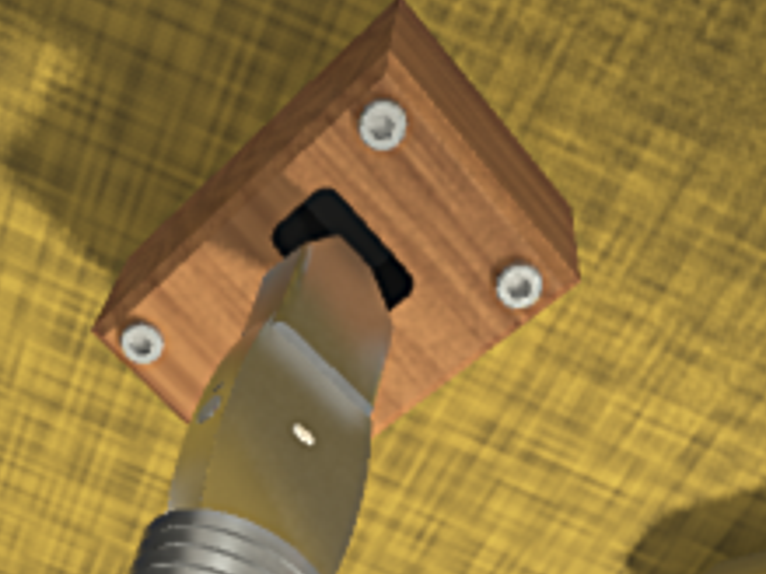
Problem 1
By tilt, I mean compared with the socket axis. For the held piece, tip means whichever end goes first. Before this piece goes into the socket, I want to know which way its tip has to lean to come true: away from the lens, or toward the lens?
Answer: Away from the lens
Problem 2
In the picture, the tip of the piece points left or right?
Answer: right
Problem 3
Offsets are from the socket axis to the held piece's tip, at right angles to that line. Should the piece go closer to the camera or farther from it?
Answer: Farther
